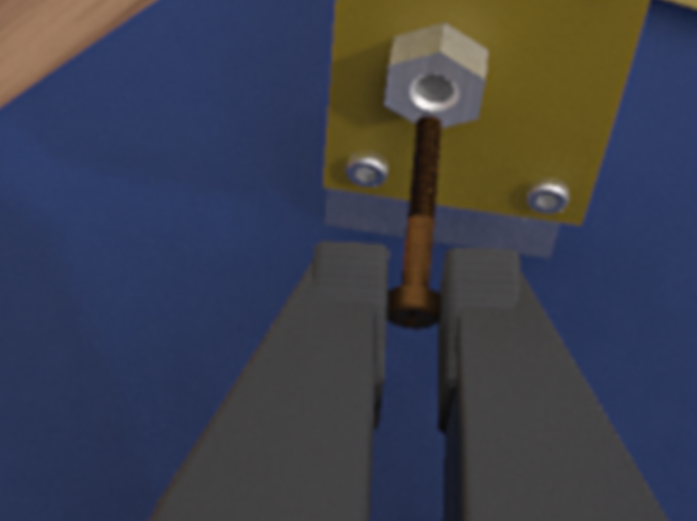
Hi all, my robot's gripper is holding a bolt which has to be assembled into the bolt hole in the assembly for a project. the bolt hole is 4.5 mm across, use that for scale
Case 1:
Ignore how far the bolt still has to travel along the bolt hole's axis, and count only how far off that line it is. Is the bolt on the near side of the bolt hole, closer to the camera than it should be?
No
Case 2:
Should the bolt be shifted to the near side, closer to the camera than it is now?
Yes
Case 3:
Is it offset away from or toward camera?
Away
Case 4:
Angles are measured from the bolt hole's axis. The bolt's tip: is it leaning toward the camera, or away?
toward
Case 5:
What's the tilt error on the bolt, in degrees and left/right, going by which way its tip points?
3° left
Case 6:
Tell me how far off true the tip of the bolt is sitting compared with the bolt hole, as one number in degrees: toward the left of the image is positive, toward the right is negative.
3°
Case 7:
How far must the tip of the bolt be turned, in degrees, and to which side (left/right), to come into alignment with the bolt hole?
3 degrees, right
